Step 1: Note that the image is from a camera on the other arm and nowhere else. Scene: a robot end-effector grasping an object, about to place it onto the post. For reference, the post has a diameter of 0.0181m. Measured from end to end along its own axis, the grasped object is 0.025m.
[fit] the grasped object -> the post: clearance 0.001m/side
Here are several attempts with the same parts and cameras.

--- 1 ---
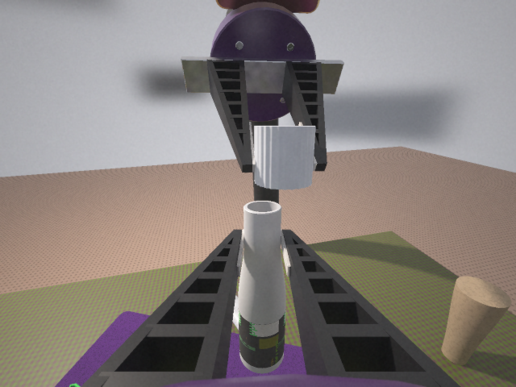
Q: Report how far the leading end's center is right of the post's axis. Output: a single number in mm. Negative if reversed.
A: +9.2
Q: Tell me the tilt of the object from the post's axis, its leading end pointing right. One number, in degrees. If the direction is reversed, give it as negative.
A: 0
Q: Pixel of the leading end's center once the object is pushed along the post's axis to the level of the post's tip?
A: (282, 206)
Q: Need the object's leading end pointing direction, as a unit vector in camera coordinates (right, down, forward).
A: [0.00, 0.96, 0.29]
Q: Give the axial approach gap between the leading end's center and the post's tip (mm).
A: 12.0 mm

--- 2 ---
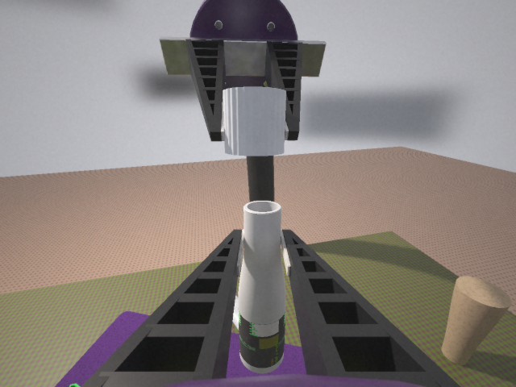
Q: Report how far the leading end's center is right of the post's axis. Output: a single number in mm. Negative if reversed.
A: -3.7
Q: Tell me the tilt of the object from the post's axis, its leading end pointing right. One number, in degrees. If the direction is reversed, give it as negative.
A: 0
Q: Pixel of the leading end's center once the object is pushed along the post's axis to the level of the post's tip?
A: (254, 206)
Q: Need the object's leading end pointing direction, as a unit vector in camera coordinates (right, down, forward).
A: [-0.01, 0.96, 0.28]
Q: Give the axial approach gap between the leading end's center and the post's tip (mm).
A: 25.5 mm

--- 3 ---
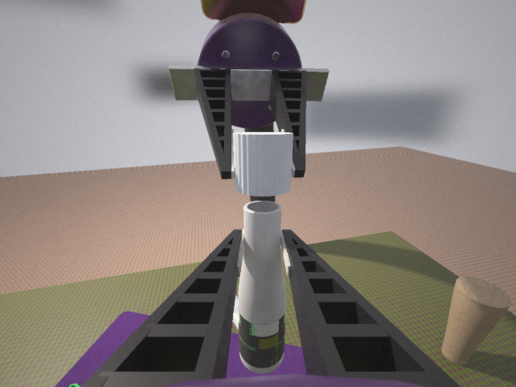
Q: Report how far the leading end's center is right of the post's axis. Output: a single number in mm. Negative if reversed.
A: 0.0
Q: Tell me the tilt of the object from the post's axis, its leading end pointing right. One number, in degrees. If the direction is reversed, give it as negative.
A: 0
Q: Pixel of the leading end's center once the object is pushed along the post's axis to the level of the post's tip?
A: (262, 206)
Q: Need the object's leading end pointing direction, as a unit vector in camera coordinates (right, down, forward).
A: [0.00, 0.96, 0.29]
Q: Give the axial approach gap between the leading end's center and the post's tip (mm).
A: 9.0 mm

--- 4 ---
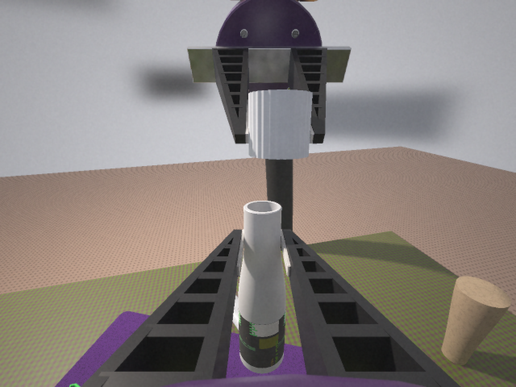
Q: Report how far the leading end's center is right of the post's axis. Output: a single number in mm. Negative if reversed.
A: +6.9
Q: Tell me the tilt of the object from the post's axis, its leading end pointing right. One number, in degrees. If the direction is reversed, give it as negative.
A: 0
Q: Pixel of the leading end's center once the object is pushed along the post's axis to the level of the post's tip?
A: (277, 207)
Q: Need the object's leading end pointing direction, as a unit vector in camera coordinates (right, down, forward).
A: [0.00, 0.96, 0.29]
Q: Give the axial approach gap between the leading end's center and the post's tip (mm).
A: 24.5 mm

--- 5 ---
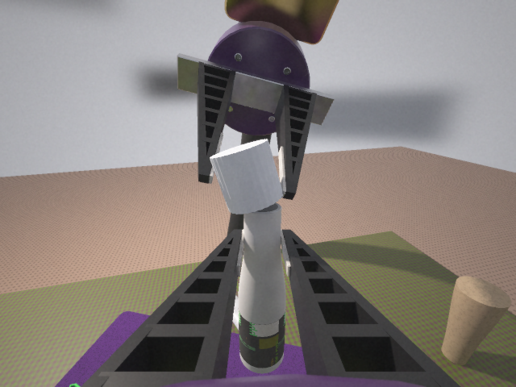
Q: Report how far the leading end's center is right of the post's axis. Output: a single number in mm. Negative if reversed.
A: -3.2
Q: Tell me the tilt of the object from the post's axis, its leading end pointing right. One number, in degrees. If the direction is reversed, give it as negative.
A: +17
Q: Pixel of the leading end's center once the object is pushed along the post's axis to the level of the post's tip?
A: (255, 208)
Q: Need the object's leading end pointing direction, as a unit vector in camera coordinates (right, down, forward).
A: [0.29, 0.91, 0.29]
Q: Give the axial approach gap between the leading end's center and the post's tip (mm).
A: 3.9 mm

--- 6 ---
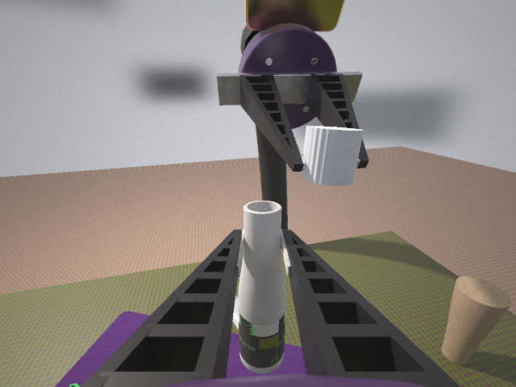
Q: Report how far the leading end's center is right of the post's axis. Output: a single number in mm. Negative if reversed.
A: +30.3
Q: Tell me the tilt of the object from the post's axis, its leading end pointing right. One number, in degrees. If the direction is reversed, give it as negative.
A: -3
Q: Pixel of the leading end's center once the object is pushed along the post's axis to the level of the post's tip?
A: (324, 198)
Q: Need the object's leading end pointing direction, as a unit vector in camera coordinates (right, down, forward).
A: [-0.05, 0.94, 0.33]
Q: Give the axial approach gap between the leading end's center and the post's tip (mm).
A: 11.0 mm

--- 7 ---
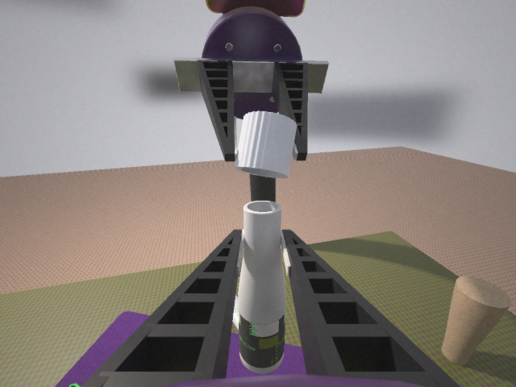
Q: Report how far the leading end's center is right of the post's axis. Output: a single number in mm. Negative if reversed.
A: -0.6
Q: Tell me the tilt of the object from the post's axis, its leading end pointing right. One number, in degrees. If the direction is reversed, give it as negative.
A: -9
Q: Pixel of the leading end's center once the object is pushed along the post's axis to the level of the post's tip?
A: (261, 202)
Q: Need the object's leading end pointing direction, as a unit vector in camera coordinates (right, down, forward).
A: [-0.17, 0.98, -0.04]
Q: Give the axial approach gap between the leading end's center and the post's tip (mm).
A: 15.1 mm

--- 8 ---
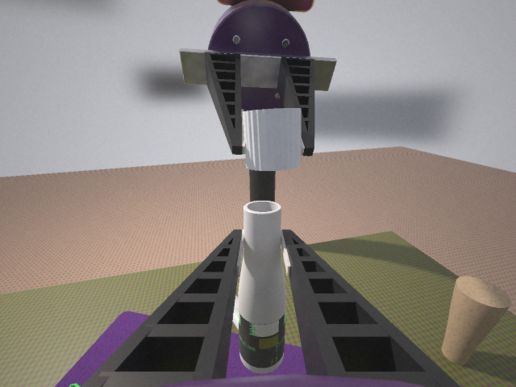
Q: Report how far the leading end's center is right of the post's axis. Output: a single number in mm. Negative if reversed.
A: +4.9
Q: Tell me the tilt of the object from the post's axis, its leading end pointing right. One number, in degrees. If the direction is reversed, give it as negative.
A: +3
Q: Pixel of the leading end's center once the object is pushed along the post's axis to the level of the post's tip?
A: (272, 202)
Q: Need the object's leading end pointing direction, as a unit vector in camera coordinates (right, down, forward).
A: [0.05, 0.96, 0.29]
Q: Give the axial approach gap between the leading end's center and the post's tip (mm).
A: 18.6 mm
